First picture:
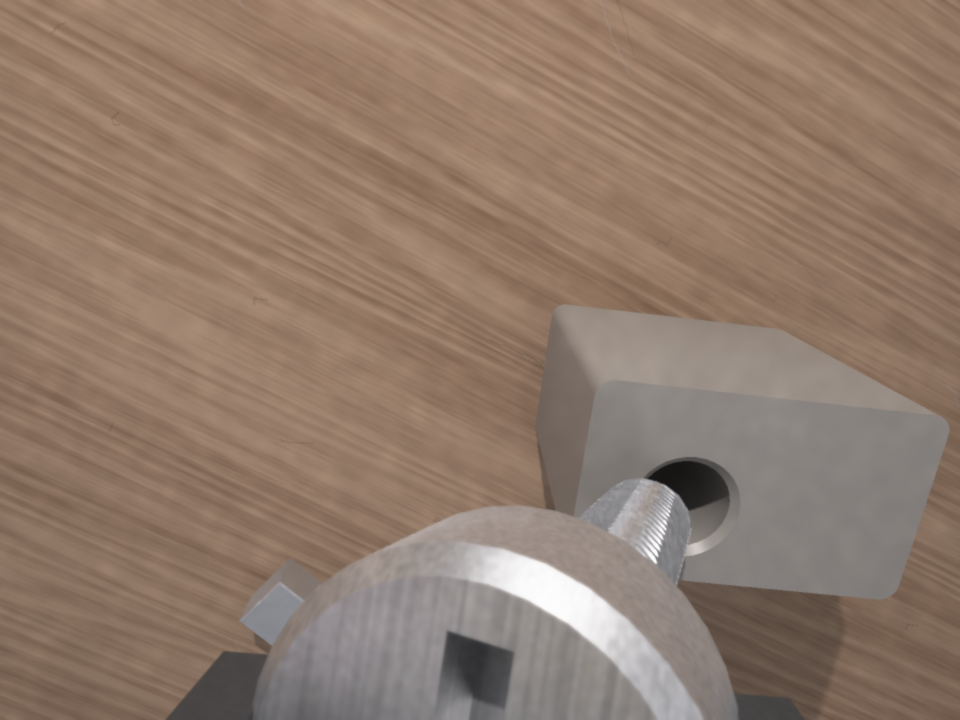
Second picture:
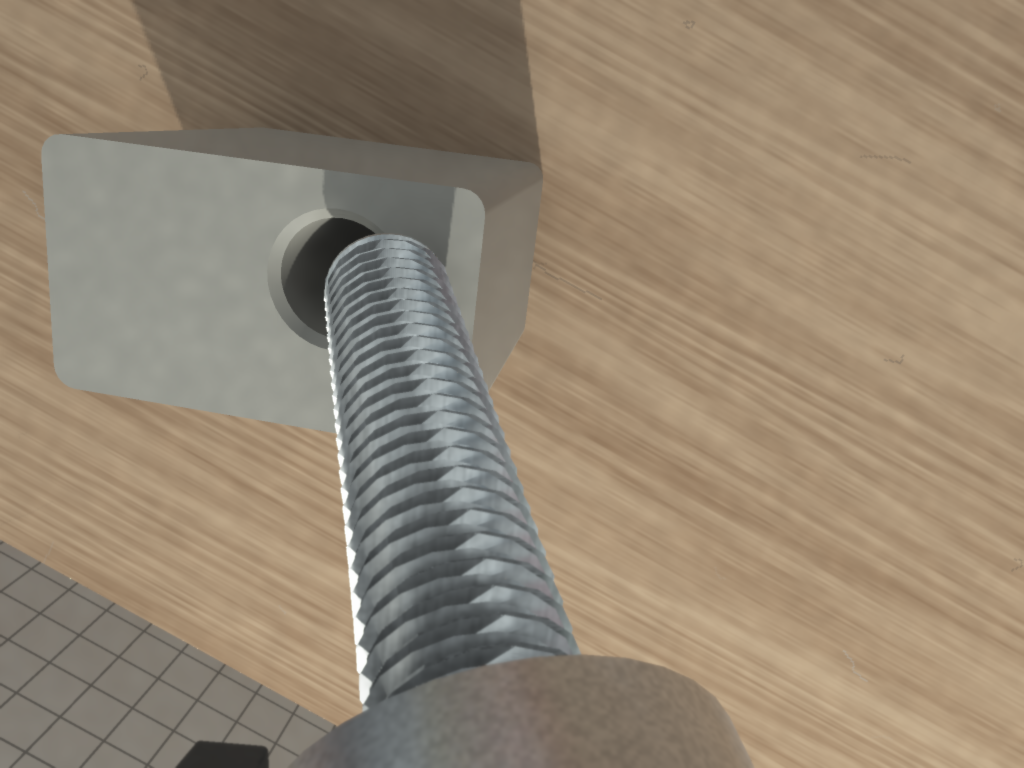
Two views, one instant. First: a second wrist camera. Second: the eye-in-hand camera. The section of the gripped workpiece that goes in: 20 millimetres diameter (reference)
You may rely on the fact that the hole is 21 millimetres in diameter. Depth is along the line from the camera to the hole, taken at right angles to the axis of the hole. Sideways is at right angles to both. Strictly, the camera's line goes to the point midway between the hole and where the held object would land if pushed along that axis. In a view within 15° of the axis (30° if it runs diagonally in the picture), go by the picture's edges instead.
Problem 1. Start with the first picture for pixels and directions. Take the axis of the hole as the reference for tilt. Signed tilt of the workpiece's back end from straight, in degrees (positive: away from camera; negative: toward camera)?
-26°
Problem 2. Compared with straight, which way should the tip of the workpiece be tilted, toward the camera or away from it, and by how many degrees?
Toward the camera, 26°
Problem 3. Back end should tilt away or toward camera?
away
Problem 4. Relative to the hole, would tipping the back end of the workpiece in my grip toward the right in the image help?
Yes
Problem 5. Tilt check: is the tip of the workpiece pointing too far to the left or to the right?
right
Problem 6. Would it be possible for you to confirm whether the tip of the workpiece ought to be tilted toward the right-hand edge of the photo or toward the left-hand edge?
It ought to be tilted toward the left-hand edge.
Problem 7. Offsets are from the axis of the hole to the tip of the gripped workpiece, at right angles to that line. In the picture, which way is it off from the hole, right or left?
left
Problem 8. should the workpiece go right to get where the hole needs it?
yes
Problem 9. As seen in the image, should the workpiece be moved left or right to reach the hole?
Right
